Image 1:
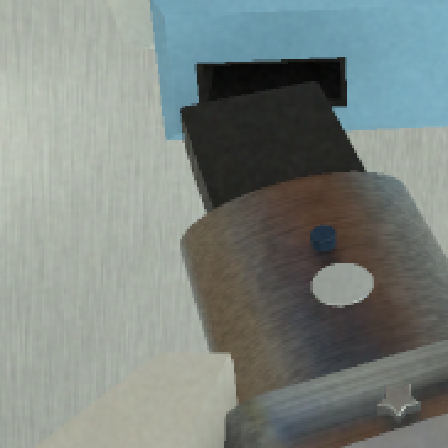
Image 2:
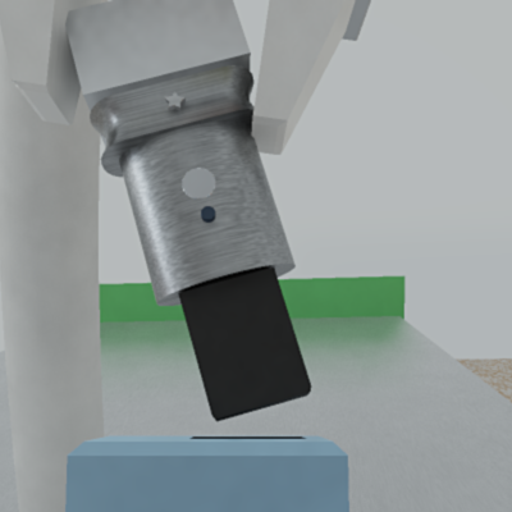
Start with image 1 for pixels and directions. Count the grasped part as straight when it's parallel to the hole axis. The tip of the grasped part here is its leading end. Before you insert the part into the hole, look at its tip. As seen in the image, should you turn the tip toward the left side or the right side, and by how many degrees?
The right side, 17 degrees
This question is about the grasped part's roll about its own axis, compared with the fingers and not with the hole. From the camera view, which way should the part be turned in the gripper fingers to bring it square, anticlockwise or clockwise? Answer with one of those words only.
anticlockwise
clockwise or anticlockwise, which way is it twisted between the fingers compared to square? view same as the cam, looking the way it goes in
clockwise
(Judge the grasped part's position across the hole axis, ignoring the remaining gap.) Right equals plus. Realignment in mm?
2.4 mm
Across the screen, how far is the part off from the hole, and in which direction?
2.4 mm to the left
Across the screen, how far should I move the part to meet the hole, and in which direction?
2.4 mm to the right
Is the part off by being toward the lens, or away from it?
Away from the lens, 1.4 mm.
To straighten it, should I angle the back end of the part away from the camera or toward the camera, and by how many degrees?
Toward the camera, 3 degrees
